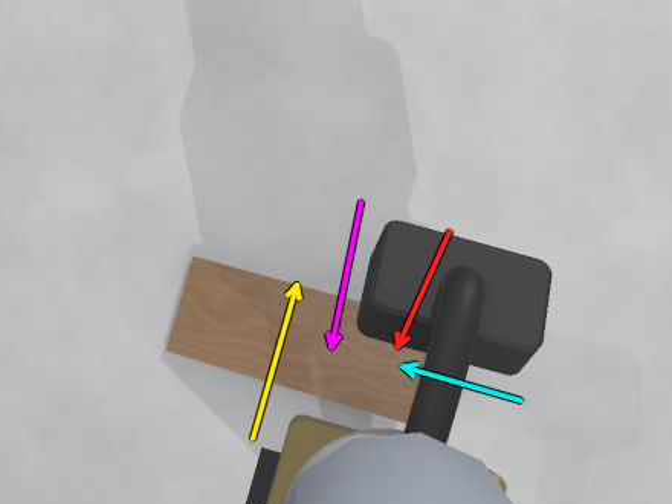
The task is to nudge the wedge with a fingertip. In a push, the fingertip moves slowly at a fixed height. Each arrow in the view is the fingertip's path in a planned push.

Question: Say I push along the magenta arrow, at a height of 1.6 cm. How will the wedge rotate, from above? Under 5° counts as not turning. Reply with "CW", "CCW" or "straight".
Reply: straight
